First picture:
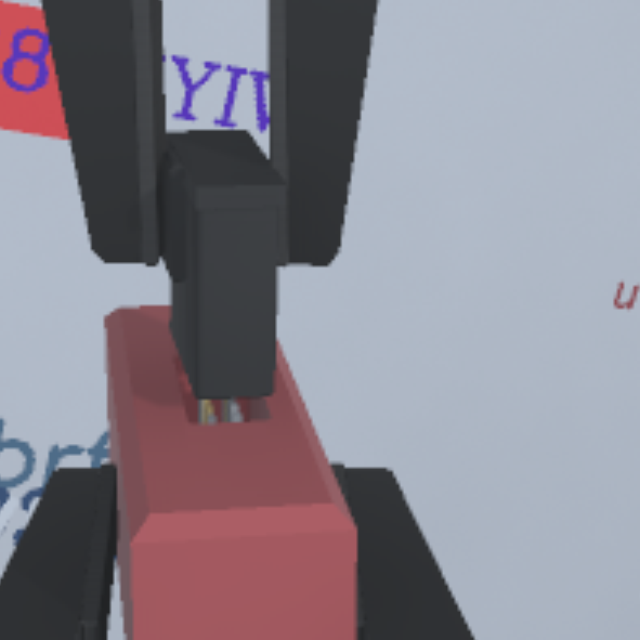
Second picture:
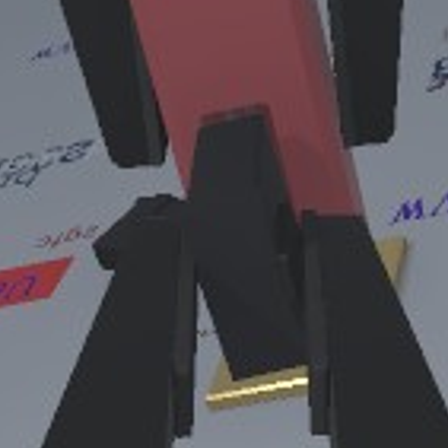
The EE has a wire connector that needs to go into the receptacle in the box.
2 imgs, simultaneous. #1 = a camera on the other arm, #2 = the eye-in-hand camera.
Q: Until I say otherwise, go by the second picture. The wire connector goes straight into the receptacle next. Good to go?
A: No. Roll the wire connector 3° clockwise, as seen from its rear end. Then push it straight in.
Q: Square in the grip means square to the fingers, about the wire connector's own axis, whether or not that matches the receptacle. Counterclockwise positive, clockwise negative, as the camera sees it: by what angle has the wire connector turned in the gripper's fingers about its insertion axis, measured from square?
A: 16°
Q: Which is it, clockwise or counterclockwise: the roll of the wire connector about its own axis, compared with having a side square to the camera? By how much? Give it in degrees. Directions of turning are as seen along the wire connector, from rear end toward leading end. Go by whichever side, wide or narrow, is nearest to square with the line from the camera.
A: counterclockwise, 20°
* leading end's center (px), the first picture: (219, 362)
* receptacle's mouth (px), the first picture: (220, 385)
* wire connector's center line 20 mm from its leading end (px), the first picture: (223, 162)
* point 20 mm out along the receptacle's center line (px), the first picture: (217, 186)
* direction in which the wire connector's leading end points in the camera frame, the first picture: [-0.02, 0.95, 0.32]
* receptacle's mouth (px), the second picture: (252, 180)
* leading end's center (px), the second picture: (251, 191)
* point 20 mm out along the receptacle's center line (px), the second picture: (250, 279)
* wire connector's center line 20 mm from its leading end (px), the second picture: (244, 288)
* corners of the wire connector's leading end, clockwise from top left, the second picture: (195, 127), (262, 110), (306, 252), (242, 267)
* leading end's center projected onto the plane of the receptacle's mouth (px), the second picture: (252, 179)
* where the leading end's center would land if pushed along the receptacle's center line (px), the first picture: (219, 386)
